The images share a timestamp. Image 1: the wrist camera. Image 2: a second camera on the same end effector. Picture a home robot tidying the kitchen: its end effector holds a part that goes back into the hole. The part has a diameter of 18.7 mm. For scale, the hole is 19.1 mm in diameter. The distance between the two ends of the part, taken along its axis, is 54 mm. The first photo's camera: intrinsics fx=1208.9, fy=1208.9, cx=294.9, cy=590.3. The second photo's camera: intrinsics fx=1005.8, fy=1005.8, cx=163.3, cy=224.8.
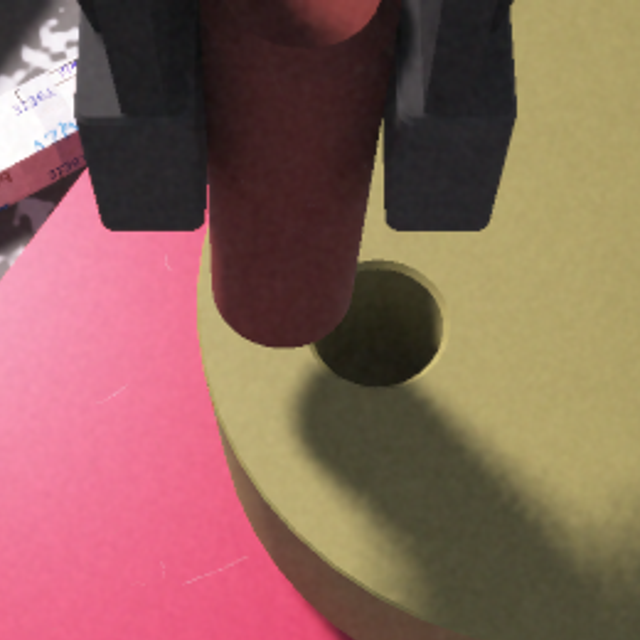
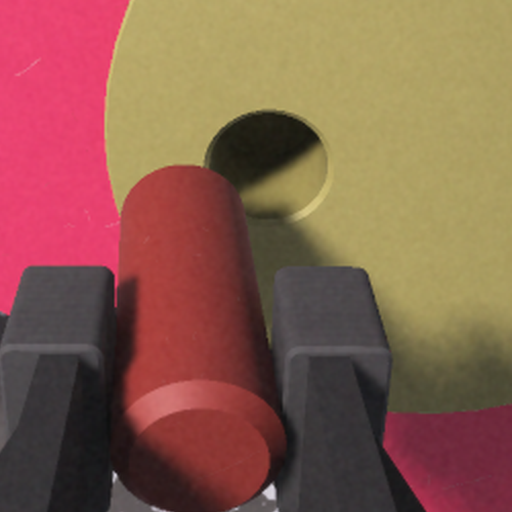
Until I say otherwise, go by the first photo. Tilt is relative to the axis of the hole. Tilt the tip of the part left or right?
Right
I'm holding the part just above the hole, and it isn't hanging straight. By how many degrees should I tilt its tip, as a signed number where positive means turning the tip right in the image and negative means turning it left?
5°
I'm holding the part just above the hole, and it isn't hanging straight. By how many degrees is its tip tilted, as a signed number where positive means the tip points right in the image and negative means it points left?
-5°
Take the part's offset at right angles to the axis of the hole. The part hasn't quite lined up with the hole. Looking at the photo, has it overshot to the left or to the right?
It has overshot to the left.
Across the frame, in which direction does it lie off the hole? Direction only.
left
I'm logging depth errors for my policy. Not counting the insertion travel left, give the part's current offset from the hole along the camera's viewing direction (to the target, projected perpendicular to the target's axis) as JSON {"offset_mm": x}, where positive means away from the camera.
{"offset_mm": -2}
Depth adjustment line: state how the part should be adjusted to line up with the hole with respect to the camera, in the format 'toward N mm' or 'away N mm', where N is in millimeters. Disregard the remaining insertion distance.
away 2 mm
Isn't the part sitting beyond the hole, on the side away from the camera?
No
